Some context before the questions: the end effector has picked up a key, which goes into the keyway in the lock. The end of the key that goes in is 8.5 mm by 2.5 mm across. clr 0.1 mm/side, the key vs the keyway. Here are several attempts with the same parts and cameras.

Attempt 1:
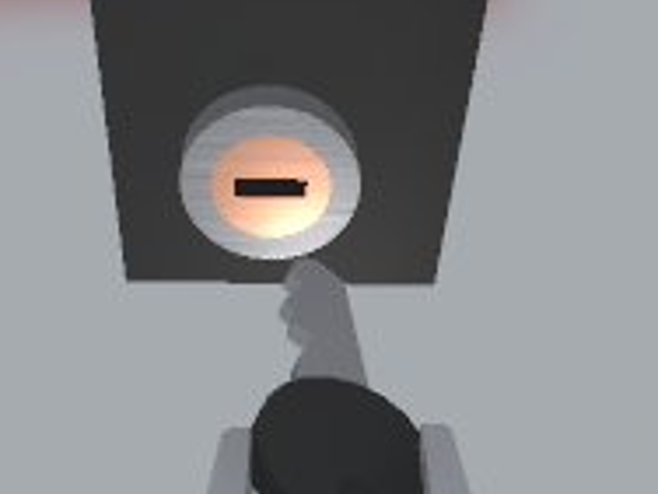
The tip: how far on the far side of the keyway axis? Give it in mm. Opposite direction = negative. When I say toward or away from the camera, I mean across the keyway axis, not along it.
+5.8

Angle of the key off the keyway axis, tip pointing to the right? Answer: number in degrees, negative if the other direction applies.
-5

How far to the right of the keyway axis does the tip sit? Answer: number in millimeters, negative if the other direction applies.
+3.6

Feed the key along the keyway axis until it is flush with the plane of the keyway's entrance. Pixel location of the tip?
(301, 226)

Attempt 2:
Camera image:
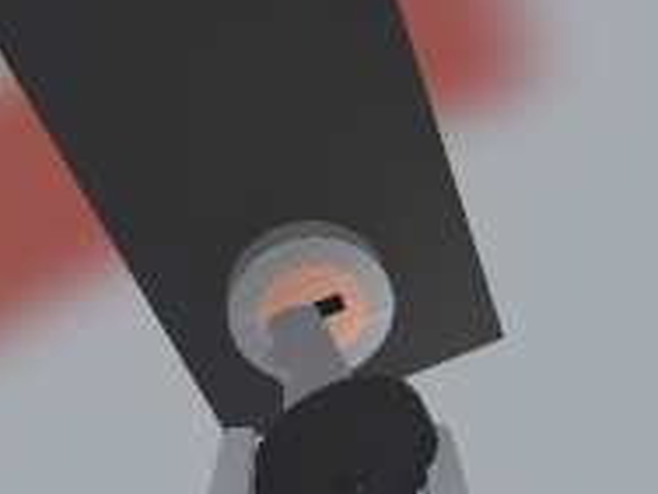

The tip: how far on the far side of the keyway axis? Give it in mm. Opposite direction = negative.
-2.9

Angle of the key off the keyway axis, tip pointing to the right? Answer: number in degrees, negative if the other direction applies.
-6

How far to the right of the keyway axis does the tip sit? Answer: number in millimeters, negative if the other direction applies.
-3.6

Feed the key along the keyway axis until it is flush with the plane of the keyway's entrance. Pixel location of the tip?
(280, 300)

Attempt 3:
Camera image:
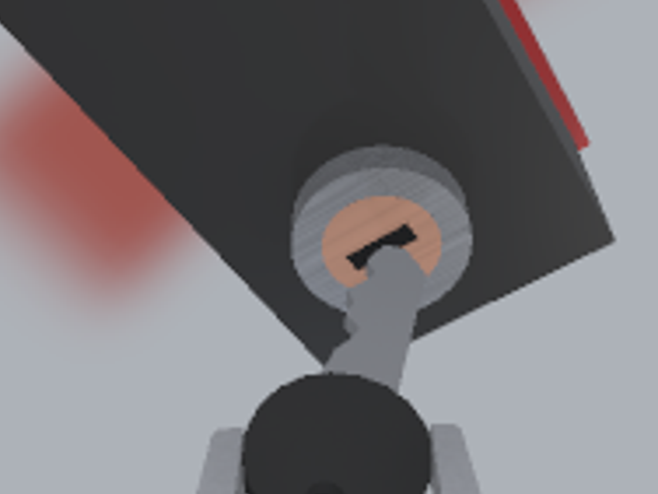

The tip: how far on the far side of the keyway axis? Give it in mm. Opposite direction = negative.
-0.7

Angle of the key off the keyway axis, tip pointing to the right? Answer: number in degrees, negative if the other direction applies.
+15

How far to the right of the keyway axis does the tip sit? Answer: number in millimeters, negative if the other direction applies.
+1.4

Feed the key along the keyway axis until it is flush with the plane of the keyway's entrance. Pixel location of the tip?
(392, 241)
